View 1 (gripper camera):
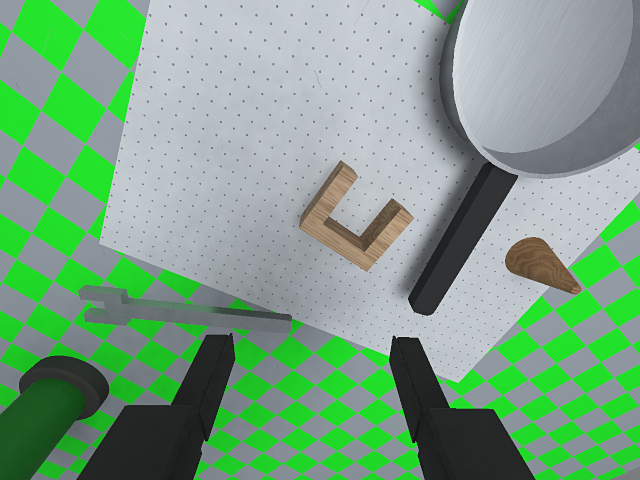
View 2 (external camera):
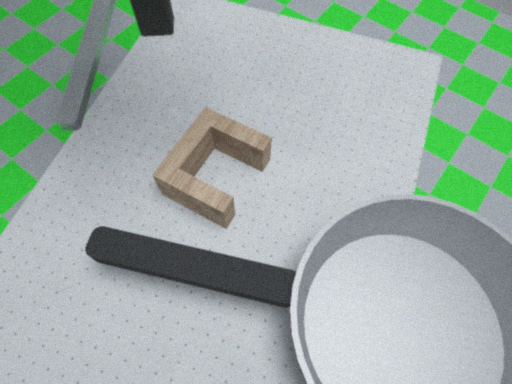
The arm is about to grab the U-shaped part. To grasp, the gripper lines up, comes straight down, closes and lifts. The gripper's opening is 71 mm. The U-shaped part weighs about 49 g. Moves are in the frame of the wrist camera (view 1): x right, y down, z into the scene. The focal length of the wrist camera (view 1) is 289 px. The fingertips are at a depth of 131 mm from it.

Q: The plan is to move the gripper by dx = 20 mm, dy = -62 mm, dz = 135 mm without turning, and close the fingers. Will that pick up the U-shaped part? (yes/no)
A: no

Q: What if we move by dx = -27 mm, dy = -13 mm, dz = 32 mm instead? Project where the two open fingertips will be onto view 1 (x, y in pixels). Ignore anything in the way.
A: (204, 302) and (330, 304)

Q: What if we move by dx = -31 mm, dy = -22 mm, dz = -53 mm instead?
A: (60, 334) and (324, 338)
